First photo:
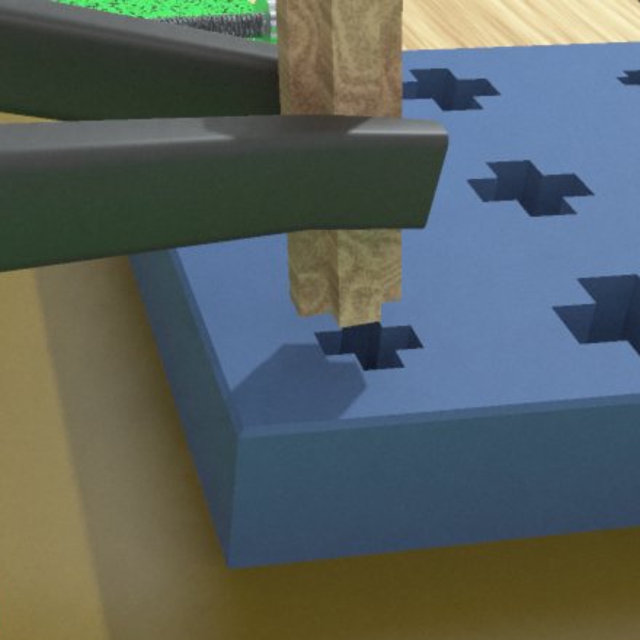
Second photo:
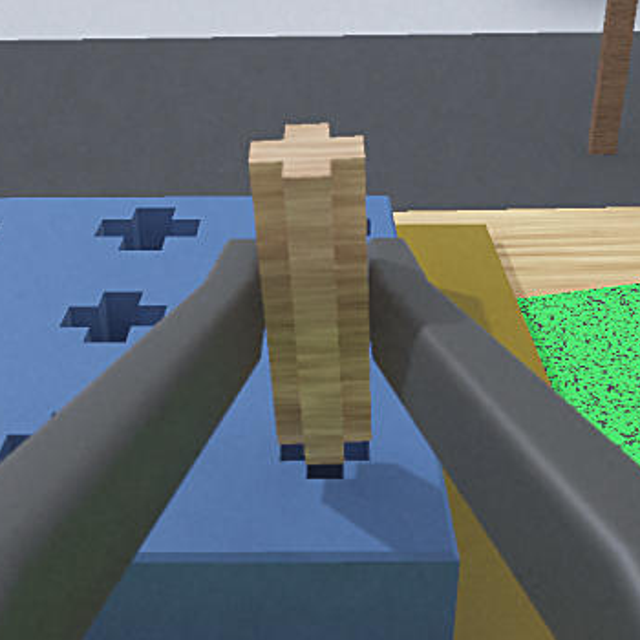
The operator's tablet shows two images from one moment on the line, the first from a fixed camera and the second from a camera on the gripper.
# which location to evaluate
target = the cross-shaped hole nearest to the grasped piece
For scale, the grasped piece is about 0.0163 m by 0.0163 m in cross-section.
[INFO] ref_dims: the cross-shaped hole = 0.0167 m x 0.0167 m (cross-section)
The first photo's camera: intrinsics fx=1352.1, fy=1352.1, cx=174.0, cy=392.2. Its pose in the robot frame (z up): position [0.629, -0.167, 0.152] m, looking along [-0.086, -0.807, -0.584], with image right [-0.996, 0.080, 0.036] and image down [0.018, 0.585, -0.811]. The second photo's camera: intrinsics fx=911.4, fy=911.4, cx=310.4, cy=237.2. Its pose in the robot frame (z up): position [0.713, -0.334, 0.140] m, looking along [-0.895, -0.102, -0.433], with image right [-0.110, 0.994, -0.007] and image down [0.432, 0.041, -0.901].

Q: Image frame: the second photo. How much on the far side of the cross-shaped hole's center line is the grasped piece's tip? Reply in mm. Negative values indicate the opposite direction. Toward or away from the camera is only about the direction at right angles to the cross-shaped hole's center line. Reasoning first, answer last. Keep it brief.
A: The second photo: tip at (324, 429), cross-shaped hole at (324, 448)
The first photo: tip at (345, 298), cross-shaped hole at (368, 340)
Let g be the gap along the axis, d the offset away from the second photo's camera, and s the offset to the right in the second photo
s ≈ -0.1 mm
In the second photo it looks 3.4 mm out along the axis: 0.78 g + 0.63 d = 3.4
In the first photo it looks -4.6 mm across the axis (right is positive): 0.93 d + 0.36 s = -4.6
Solving: g = 8.3 mm, d = -4.9 mm
Answer: -4.9

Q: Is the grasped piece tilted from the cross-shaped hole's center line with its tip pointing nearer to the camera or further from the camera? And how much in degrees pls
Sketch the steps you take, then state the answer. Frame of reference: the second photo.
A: If it were straight, the grasped piece would be seen about 52° from end-on
It's seen about 46° from end-on
Its top leans 52 - 46 = 6° nearer to the camera, so its tip points further from the camera
Answer: Further, 6 degrees

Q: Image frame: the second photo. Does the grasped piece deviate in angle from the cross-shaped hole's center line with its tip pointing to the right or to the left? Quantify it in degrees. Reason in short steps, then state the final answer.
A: Tip at (324, 429)
50 mm back along its center line: (308, 180)
If it were straight, that would be at (324, 162)
The difference has a component of 15.1 px to the left
At about 6.7 px/mm, that's 15.1 / 6.7 = 2.3 mm
Its top leans asin(2.3 / 50) = 3° that way, so its tip points to the right
Answer: Right, 3 degrees
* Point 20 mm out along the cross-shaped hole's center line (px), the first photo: (384, 232)
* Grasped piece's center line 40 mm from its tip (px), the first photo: (339, 56)
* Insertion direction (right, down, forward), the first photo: [-0.04, 0.81, 0.58]
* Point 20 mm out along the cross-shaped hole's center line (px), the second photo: (324, 357)
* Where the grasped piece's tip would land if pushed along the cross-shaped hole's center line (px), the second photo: (324, 466)
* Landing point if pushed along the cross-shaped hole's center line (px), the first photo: (339, 342)
